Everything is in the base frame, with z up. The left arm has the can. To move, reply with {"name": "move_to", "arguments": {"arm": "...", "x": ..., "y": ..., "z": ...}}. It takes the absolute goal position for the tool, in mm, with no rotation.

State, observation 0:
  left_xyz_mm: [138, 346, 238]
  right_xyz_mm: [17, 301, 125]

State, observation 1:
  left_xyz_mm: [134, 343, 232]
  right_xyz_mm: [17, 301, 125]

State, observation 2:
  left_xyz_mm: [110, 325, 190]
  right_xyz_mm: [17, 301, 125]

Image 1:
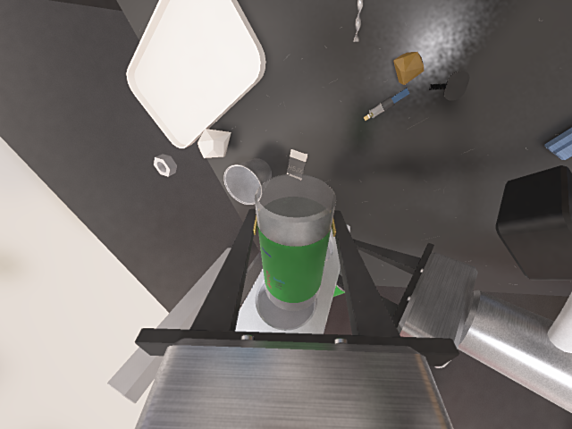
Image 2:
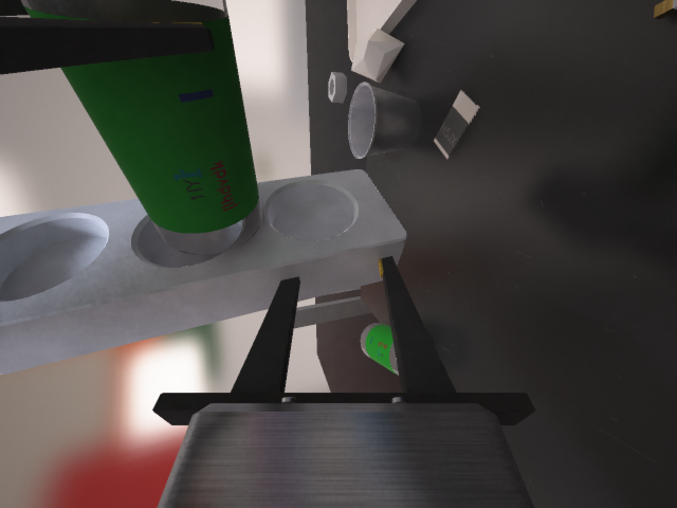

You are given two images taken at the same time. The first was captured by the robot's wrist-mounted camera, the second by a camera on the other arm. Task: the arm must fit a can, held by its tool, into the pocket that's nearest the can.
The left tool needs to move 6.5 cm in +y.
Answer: {"name": "move_to", "arguments": {"arm": "left", "x": 110, "y": 390, "z": 190}}
